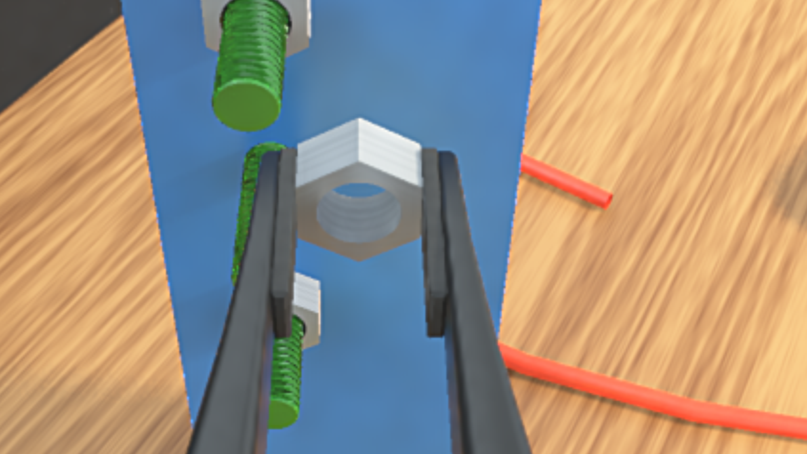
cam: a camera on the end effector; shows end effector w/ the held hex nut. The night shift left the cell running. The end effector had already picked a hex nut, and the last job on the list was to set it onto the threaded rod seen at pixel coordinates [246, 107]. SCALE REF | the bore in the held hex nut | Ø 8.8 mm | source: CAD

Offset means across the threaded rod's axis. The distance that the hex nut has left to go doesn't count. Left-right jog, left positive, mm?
12.7 mm
